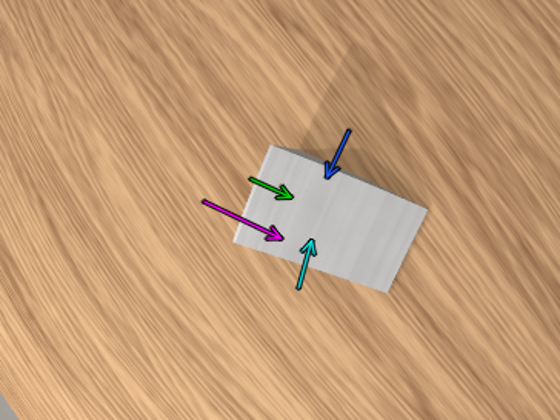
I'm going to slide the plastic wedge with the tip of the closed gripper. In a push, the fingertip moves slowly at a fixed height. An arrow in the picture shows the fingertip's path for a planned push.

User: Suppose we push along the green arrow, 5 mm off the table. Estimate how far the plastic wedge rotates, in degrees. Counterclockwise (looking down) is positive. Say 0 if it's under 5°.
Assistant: 0

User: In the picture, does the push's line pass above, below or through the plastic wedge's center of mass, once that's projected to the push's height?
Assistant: Through it

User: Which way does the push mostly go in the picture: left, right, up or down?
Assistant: right

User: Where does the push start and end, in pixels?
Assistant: From (250, 178) to (290, 197)
